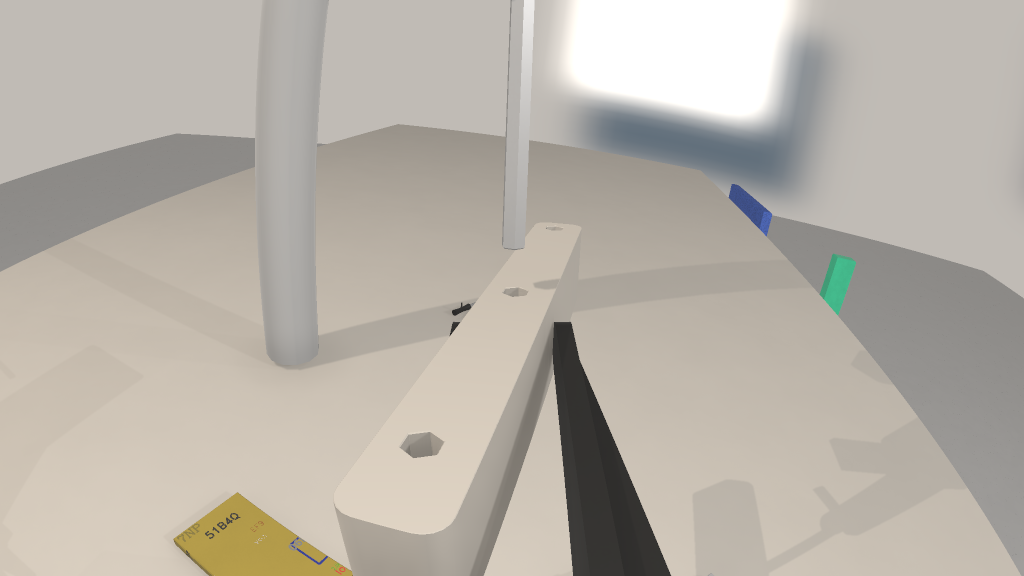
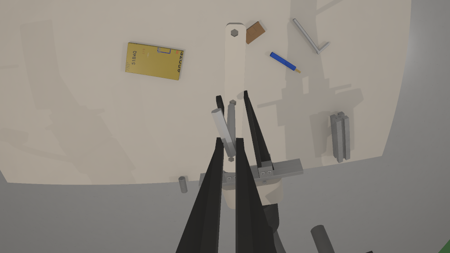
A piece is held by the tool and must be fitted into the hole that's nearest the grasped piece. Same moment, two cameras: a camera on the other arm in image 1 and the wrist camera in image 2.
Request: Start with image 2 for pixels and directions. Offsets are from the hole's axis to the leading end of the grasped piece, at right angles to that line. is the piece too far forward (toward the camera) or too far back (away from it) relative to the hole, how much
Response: too far forward, 1.7 mm
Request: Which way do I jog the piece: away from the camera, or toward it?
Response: away
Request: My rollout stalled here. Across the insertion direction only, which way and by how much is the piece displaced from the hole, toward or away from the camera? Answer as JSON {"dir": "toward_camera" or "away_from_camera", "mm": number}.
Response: {"dir": "toward_camera", "mm": 1.7}
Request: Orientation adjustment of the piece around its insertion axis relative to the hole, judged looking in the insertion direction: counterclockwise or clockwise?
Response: clockwise
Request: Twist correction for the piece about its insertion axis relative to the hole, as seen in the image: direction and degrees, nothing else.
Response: clockwise 19°
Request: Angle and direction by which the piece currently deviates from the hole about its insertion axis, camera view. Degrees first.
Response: 19° counterclockwise
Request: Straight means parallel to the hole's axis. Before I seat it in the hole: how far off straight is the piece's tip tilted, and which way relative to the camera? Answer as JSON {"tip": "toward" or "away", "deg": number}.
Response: {"tip": "away", "deg": 3}
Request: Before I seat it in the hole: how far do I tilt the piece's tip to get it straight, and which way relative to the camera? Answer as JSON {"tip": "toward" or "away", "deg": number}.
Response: {"tip": "toward", "deg": 3}
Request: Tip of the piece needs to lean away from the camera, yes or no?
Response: No
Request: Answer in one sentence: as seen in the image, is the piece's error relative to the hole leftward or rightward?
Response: Its error is leftward.
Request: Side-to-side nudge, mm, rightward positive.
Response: 1.3 mm
